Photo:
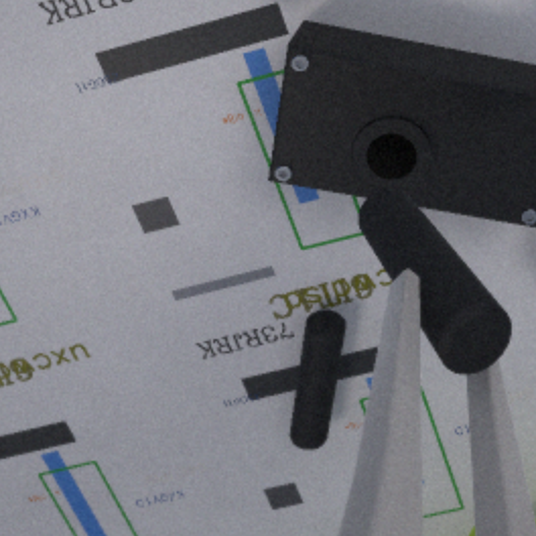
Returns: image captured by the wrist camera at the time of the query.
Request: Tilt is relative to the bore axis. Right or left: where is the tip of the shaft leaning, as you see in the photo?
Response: left
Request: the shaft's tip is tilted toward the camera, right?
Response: no
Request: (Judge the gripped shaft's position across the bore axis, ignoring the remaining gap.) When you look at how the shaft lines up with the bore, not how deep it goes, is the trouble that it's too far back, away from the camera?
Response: No
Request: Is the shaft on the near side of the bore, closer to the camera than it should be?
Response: Yes
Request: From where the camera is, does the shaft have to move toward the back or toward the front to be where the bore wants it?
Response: back
